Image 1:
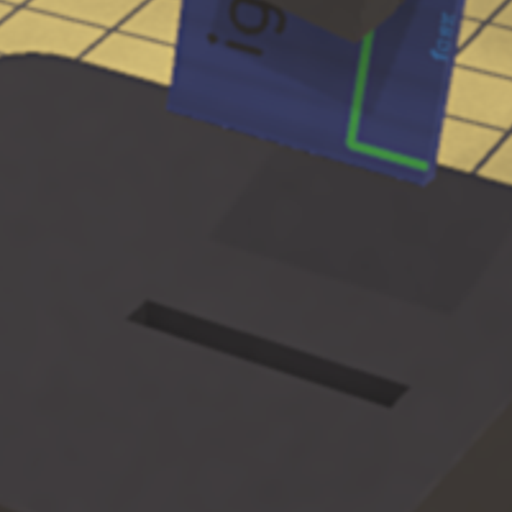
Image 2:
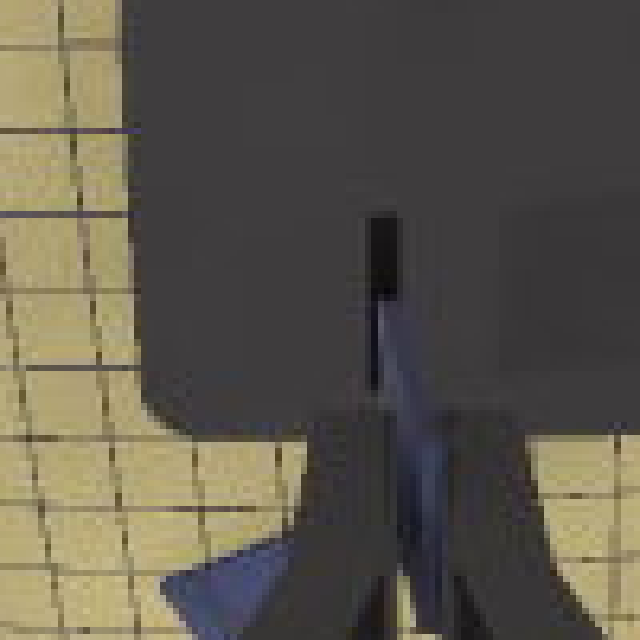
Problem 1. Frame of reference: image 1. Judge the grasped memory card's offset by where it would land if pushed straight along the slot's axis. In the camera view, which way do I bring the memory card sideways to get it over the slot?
To the left
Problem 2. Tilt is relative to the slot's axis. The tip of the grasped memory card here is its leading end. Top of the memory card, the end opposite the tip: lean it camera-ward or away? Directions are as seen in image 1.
Camera-ward
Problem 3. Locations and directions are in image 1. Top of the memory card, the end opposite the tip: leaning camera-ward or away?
Away
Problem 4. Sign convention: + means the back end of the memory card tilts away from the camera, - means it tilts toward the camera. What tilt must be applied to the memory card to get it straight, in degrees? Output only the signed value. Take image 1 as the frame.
-7
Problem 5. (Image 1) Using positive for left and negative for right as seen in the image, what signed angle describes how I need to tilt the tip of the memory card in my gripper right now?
-3°
